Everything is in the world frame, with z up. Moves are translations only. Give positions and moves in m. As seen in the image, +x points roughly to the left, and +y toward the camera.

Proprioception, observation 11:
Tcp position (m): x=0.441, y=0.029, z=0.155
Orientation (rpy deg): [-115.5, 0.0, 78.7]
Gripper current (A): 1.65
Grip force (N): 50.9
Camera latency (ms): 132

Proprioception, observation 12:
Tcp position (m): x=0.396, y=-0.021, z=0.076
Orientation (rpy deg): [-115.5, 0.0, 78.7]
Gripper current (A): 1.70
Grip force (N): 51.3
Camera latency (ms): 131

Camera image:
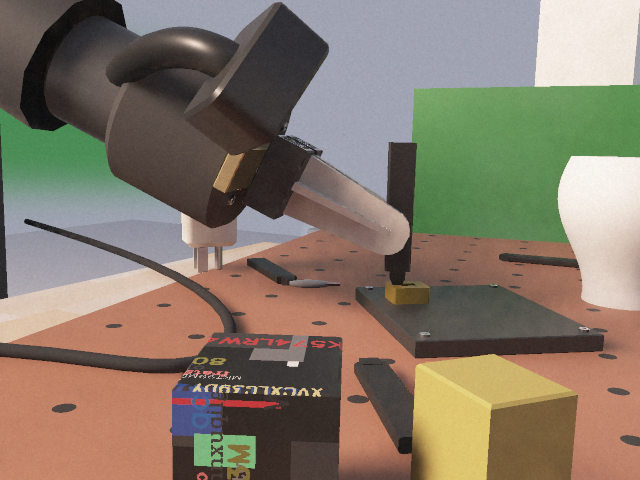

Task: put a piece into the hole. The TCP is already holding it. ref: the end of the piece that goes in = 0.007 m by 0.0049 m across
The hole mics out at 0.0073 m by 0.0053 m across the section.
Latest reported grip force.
51.3 N
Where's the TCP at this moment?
x=0.396, y=-0.021, z=0.076
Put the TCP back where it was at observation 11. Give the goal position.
x=0.441, y=0.029, z=0.155
